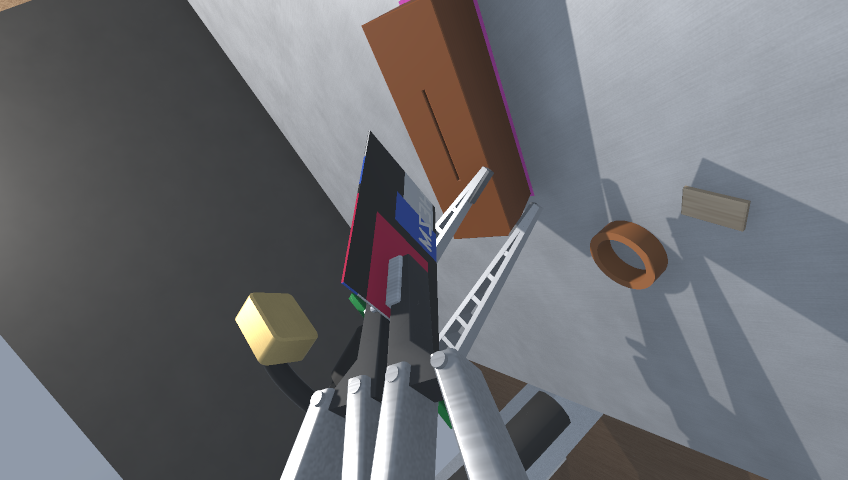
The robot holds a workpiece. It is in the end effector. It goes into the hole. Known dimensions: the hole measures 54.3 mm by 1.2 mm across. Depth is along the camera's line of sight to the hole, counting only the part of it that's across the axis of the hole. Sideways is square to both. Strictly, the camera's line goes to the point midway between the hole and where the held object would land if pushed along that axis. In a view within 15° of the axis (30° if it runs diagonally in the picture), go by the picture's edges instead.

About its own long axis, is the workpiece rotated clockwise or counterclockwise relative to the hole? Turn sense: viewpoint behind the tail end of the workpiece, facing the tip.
Counterclockwise
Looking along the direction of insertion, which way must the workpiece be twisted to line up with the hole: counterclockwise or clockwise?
clockwise
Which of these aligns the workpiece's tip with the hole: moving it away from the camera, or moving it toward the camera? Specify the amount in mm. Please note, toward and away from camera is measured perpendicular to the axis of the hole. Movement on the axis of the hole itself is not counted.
0 mm
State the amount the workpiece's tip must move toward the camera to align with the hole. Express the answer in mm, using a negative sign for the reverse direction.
0
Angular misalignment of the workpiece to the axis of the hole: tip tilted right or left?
Left
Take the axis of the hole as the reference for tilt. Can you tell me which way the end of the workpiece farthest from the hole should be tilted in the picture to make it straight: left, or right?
Left
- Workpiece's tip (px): (404, 172)
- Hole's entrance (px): (442, 138)
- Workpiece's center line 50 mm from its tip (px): (400, 247)
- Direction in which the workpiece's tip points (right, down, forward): [0.00, -0.71, 0.70]
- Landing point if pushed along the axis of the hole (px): (437, 133)
